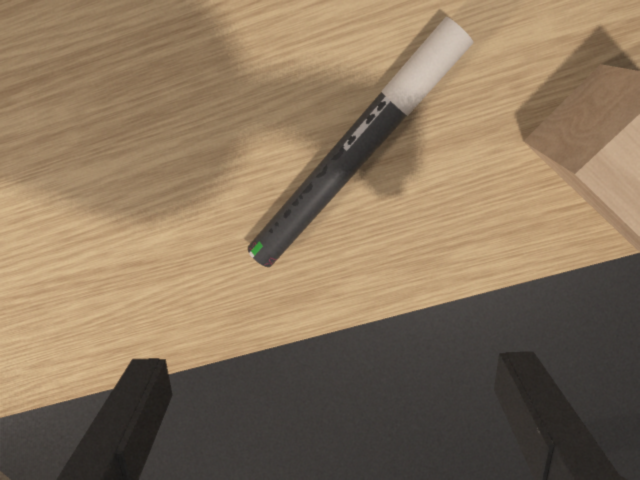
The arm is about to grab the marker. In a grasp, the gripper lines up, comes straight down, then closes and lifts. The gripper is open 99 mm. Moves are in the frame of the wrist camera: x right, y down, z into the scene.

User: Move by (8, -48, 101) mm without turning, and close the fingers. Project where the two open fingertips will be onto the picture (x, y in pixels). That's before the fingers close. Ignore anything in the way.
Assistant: (245, 227) and (441, 222)

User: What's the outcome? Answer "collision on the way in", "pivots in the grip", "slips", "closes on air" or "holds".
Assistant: holds

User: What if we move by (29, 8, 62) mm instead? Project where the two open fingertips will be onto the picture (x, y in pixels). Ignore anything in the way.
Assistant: (281, 354) and (513, 350)

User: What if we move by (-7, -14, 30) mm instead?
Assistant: (175, 316) and (448, 311)

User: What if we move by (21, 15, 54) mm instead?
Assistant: (259, 377) and (500, 373)

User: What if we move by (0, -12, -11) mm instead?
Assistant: (157, 344) and (509, 338)

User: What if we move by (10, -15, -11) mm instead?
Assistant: (193, 333) and (544, 327)

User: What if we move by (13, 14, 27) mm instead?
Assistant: (229, 396) and (506, 391)

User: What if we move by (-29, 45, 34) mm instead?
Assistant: (118, 472) and (384, 468)
